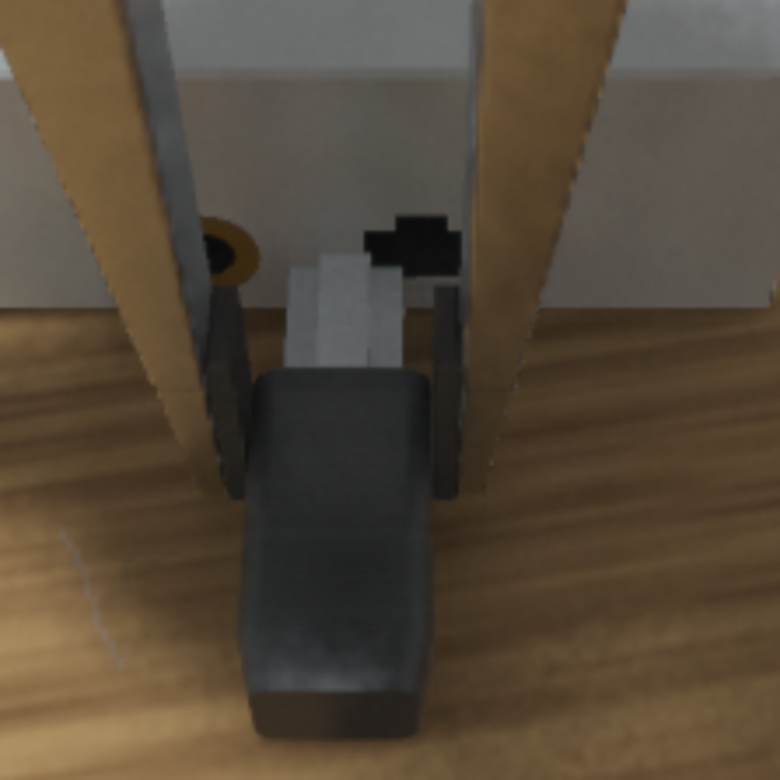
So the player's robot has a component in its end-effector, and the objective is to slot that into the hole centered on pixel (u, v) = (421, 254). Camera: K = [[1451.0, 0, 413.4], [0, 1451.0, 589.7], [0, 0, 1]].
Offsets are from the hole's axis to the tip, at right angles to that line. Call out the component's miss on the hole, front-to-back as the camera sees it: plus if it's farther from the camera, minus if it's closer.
+4 mm
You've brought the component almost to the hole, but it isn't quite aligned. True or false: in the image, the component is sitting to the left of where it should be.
True
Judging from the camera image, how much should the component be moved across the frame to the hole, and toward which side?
8 mm toward the right
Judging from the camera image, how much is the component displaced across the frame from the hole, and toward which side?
8 mm toward the left
